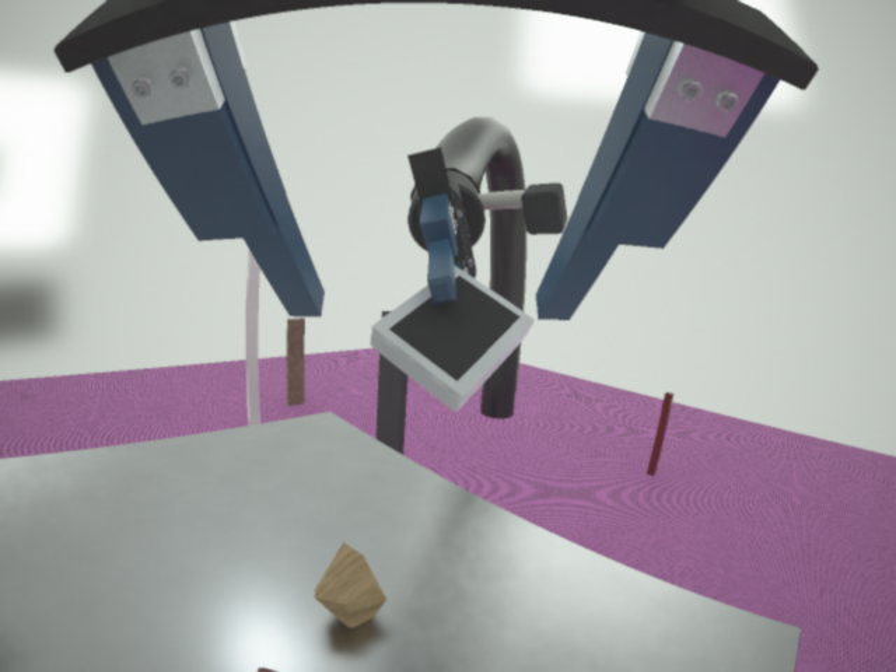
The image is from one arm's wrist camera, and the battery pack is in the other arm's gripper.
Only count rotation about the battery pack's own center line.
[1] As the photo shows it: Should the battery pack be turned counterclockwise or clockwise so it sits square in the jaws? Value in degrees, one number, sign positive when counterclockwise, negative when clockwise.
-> +31
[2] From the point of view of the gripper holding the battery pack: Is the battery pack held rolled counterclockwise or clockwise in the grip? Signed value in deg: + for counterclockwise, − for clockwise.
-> +31
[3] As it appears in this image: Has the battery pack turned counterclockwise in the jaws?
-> No
